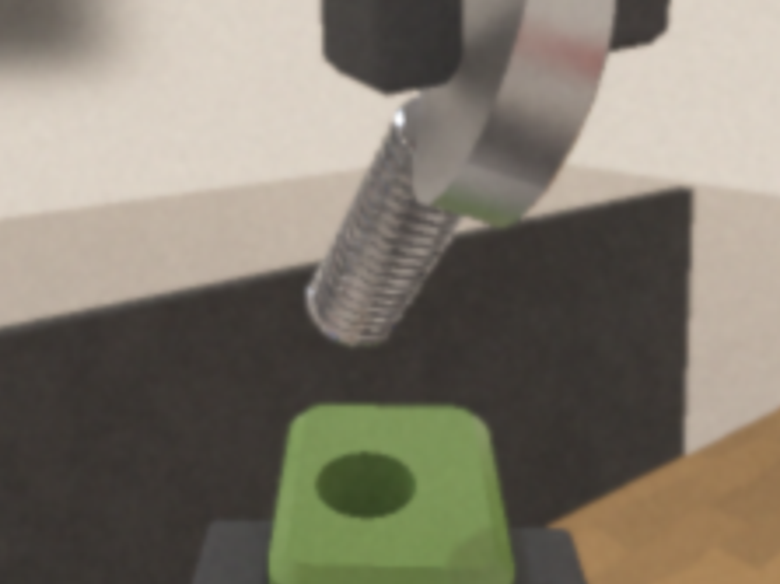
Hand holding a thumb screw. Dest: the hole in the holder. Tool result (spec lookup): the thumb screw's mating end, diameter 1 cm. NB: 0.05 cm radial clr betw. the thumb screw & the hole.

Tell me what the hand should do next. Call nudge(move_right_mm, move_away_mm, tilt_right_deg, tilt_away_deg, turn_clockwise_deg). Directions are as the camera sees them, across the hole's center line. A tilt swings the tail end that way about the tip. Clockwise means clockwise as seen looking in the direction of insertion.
nudge(1.6, -3.3, -19, 27, 0)
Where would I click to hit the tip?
(351, 308)
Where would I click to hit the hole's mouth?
(365, 483)
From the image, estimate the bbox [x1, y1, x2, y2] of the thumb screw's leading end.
[307, 270, 393, 347]
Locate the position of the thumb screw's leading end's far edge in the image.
(358, 273)
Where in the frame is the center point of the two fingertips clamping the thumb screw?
(500, 59)
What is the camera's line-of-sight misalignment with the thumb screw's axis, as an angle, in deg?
40
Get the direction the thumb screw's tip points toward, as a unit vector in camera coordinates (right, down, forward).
[-0.31, 0.68, 0.66]
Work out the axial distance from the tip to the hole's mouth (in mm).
19
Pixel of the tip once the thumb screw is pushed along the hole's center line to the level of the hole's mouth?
(351, 463)
